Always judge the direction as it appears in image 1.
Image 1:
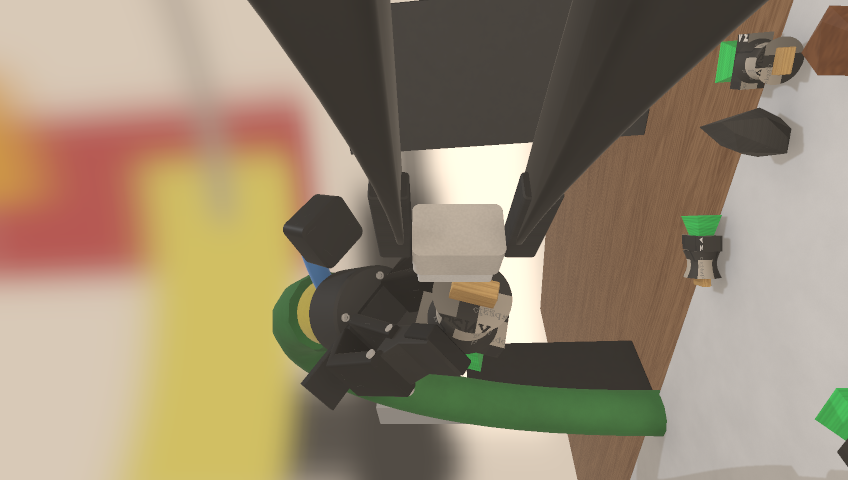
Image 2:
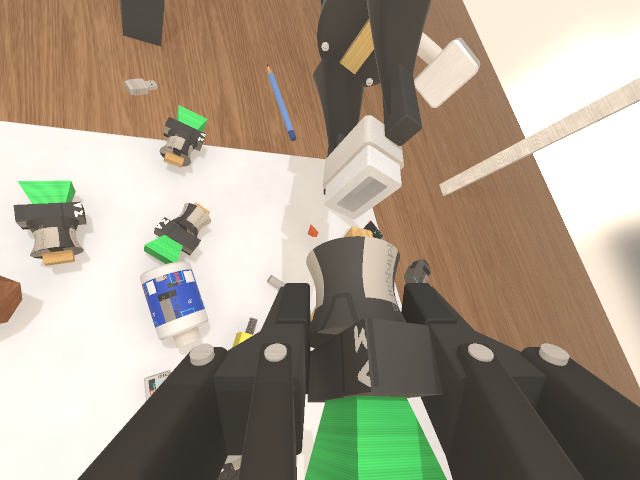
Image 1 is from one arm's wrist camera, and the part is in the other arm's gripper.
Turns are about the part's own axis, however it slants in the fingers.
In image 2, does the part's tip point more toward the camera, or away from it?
Away
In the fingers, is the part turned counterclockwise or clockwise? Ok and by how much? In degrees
Counterclockwise, 20.2°
